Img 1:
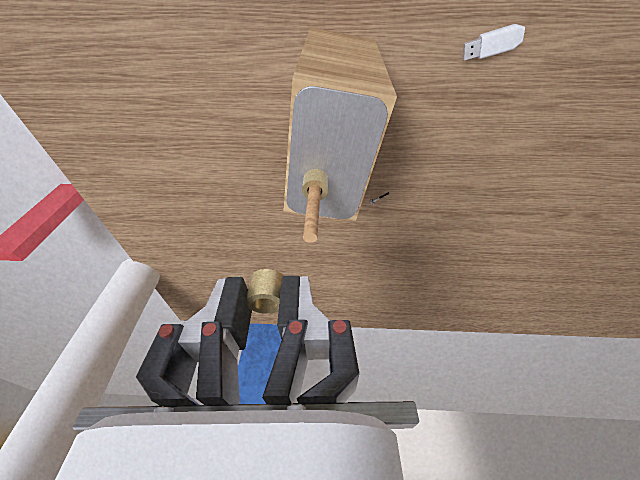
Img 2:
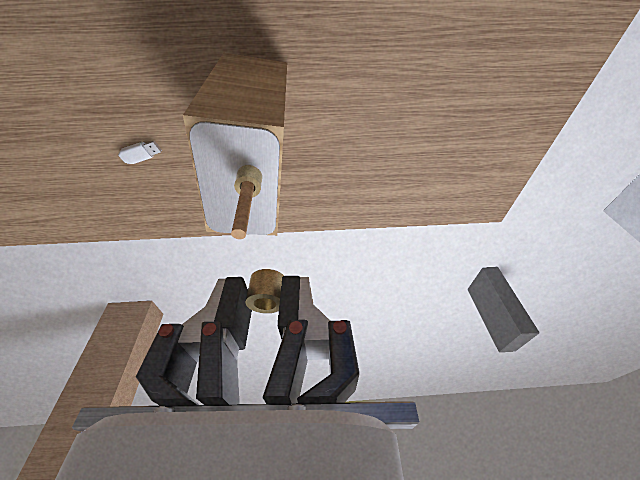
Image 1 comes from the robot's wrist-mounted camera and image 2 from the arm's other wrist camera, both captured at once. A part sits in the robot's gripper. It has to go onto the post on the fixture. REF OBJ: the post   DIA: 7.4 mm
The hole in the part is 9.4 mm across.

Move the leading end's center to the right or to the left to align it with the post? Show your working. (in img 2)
Leading end at (268, 279), post at (238, 234)
Gap along the axis ≈ 27.6 mm
Pushed straight on, it lands at (271, 234)
Its miss has a component of 33.0 px to the right
Scale that way ≈ 2.01 px/mm
Offset = 33.0 / 2.01 = 16.4 mm
Final answer: Left
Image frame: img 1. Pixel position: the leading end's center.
(268, 279)
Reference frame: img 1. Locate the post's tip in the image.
(310, 237)
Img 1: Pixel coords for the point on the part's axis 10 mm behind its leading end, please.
(265, 298)
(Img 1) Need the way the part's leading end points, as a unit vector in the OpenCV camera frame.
[-0.01, -0.73, 0.68]
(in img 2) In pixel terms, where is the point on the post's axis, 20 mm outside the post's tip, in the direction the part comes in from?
(232, 265)
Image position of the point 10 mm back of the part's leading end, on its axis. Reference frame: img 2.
(265, 298)
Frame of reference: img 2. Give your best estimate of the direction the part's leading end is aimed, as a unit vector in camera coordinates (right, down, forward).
[-0.01, -0.73, 0.68]
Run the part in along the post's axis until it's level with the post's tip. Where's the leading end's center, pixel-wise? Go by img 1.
(277, 235)
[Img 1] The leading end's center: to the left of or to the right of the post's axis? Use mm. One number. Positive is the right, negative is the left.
-16.6
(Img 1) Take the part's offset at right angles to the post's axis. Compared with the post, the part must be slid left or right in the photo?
Right
